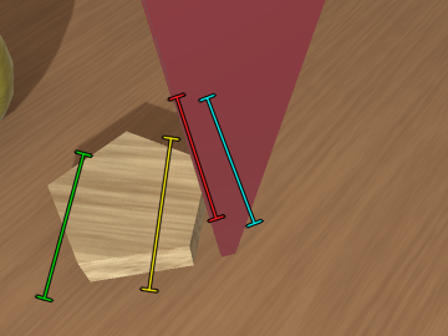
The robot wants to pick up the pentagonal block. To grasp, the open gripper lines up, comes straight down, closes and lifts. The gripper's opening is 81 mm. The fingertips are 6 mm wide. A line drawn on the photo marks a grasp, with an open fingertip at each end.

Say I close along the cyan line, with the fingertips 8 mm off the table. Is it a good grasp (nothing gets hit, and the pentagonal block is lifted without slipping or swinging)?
No
